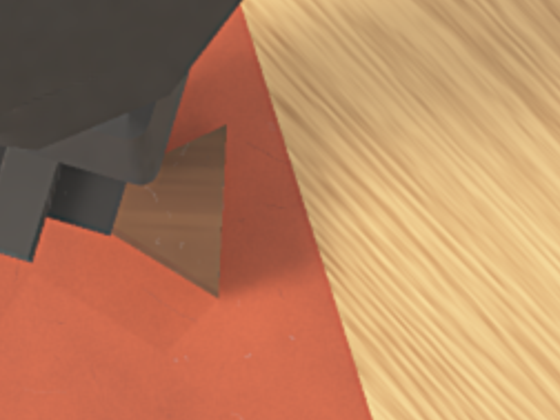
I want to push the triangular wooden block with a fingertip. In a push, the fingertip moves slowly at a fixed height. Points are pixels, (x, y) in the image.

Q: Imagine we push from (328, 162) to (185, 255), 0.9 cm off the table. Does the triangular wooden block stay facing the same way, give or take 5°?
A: No

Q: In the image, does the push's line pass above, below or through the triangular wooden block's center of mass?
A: Below it

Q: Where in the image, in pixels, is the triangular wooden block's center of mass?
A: (172, 211)
